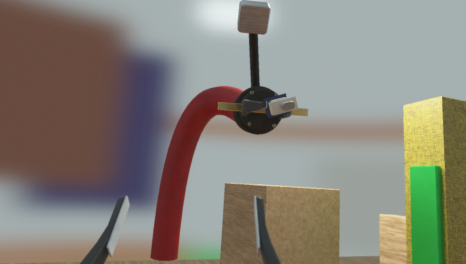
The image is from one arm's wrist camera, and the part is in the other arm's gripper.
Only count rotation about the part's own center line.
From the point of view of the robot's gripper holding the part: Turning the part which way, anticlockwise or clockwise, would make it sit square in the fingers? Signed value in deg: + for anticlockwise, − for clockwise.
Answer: 18.6
